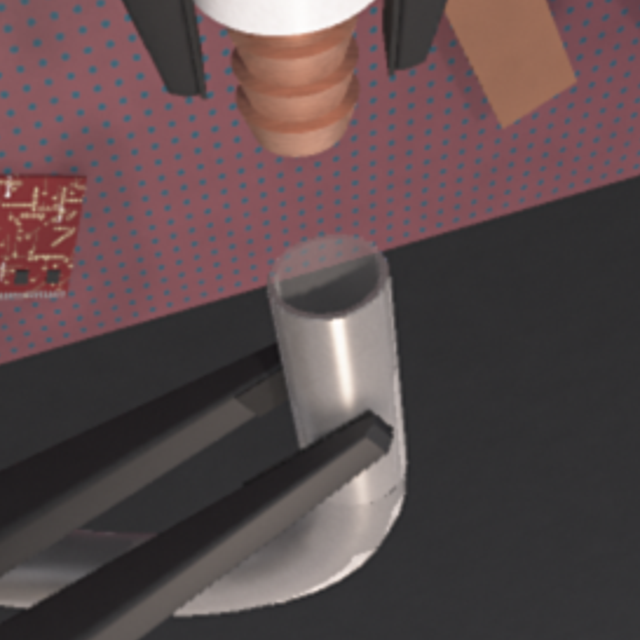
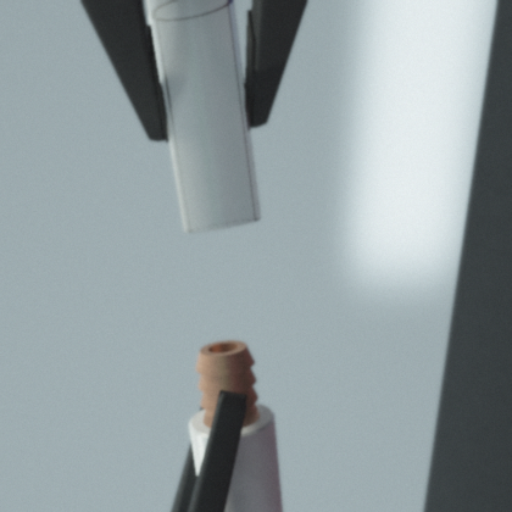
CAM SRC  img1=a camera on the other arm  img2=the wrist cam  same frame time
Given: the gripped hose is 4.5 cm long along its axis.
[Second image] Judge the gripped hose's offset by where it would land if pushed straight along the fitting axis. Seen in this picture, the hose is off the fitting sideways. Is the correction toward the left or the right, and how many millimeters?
Toward the left, 3 mm

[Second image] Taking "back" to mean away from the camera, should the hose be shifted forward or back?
forward

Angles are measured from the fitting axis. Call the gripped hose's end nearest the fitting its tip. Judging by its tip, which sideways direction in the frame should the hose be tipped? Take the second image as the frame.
Left

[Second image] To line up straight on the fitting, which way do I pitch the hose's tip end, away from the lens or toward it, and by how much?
Away from the lens, 4°
